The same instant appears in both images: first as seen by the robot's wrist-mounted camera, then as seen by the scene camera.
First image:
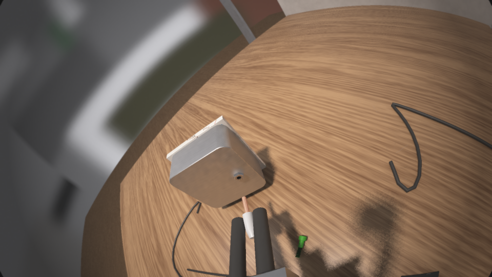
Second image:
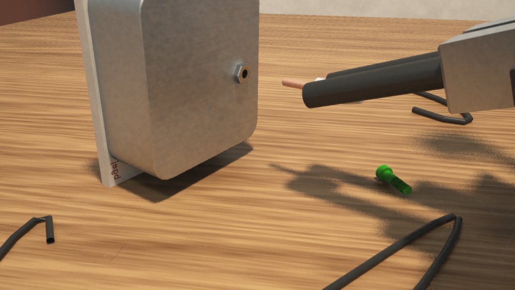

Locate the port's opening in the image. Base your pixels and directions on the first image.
(239, 177)
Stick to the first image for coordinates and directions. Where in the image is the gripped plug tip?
(243, 197)
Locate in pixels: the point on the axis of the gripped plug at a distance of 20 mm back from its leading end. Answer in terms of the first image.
(248, 216)
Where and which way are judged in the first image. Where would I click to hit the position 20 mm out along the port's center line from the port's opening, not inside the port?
(242, 194)
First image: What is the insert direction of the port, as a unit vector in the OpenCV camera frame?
[-0.20, -0.63, 0.75]
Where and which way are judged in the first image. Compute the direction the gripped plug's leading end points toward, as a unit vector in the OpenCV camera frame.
[-0.20, -0.62, 0.76]
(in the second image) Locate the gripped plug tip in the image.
(283, 81)
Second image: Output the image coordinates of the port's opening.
(244, 73)
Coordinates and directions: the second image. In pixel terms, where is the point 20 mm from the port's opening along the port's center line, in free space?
(277, 80)
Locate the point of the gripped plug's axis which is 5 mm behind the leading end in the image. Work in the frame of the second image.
(292, 83)
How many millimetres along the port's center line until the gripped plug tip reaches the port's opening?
23 mm
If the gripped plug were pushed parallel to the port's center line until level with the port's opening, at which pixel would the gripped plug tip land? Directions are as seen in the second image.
(245, 73)
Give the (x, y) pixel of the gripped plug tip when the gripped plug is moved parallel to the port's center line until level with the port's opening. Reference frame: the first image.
(239, 177)
